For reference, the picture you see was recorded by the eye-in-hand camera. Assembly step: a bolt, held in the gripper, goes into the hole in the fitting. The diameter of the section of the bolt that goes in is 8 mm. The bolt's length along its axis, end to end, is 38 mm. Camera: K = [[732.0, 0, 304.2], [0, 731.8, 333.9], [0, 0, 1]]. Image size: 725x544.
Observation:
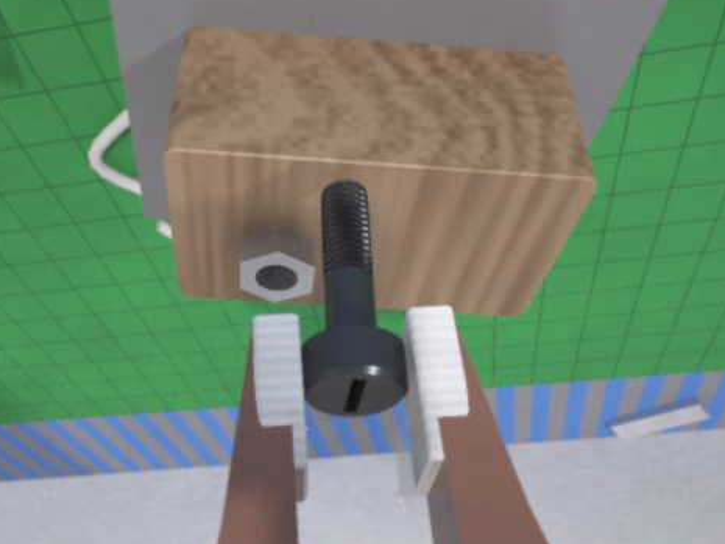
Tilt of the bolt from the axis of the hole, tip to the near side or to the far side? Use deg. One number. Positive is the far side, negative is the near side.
-1.3
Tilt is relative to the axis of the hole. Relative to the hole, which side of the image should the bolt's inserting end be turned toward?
Right
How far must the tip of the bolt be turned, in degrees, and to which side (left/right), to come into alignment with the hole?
1.9 degrees, right
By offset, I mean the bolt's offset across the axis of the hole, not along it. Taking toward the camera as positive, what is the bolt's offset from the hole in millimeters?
26 mm
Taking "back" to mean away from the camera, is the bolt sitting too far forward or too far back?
too far forward
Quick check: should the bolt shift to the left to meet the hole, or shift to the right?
It should shift to the left.
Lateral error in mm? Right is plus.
12 mm
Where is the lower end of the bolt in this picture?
(344, 194)
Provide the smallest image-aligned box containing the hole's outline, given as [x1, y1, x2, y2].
[255, 264, 298, 290]
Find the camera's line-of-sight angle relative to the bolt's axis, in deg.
48.0 deg
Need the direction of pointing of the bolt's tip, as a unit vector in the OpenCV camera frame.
[-0.01, -0.85, 0.52]
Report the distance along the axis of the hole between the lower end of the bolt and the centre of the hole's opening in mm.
2 mm
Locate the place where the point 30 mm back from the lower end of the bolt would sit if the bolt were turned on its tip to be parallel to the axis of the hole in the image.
(345, 347)
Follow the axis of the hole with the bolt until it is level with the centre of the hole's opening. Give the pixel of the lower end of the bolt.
(343, 186)
